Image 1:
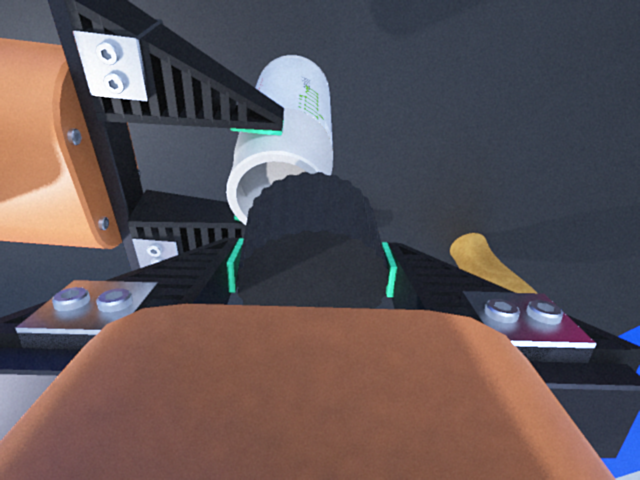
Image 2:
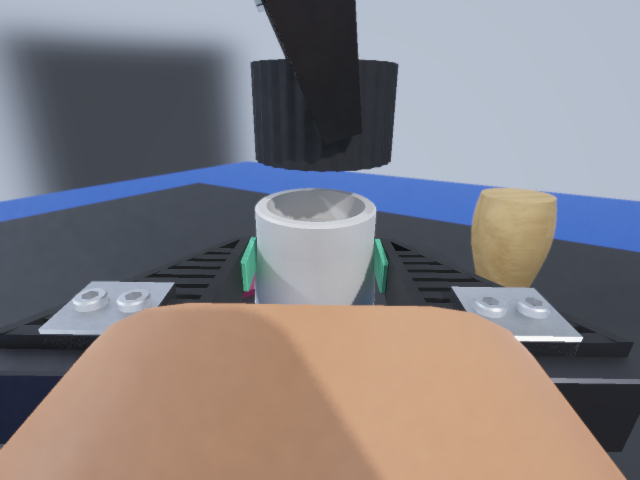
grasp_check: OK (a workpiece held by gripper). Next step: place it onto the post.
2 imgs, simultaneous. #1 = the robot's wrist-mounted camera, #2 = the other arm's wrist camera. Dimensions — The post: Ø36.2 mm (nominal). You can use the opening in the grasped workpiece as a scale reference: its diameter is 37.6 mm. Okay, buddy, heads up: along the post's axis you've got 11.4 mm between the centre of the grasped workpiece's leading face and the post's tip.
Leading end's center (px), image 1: x=311, y=226
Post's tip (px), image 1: x=278, y=198
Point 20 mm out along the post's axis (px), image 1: x=273, y=236
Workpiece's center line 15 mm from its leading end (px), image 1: x=312, y=258
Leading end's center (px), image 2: x=323, y=158
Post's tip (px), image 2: x=315, y=204
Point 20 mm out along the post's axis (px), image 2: x=316, y=136
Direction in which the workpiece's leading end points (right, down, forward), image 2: [-0.01, 0.93, 0.37]
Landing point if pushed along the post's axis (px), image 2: x=322, y=192
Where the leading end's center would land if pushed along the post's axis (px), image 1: x=311, y=206

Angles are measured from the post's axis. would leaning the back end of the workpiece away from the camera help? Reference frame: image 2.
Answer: no

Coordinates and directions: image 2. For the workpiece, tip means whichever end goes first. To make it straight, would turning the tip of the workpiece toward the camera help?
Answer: No

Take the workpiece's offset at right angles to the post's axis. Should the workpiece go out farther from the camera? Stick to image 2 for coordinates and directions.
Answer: No

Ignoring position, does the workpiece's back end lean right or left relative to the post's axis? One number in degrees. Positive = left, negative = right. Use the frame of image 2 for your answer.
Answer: 0
